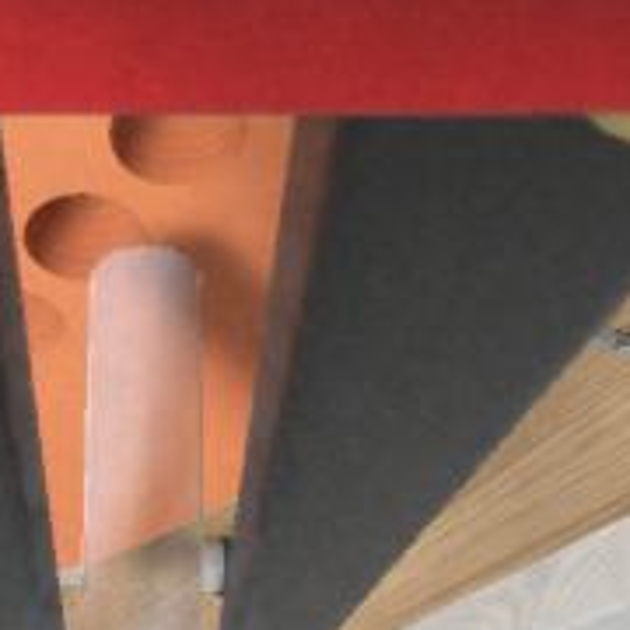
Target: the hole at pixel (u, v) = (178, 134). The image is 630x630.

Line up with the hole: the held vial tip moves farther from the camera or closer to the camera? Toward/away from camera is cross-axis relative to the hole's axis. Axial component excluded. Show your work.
Leading end at (146,276), hole at (178,134)
Gap along the axis ≈ 10.3 mm
Pushed straight in, it lands at (146,223)
Its miss has a component of 89.1 px farther from the camera
Scale that way ≈ 5.0 px/mm
Offset = 89.1 / 5.0 = 17.8 mm
=> closer
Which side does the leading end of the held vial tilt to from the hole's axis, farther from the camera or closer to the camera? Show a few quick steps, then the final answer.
Leading end at (146,276)
50 mm back along its center line: (142,575)
If it were straight, that would be at (143,565)
The difference has a component of 10.8 px farther from the camera
At about 3.21 px/mm, that's 10.8 / 3.21 = 3.4 mm
Its tail end leans asin(3.4 / 50) = 4° that way, so its leading end points closer to the camera
=> closer
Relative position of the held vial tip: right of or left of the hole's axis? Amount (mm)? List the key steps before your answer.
Leading end at (146,276), hole at (178,134)
Gap along the axis ≈ 10.3 mm
Pushed straight in, it lands at (146,223)
Its miss has a component of 31.6 px left
Scale that way ≈ 6.62 px/mm
Offset = 31.6 / 6.62 = 4.8 mm
=> left, 4.8 mm
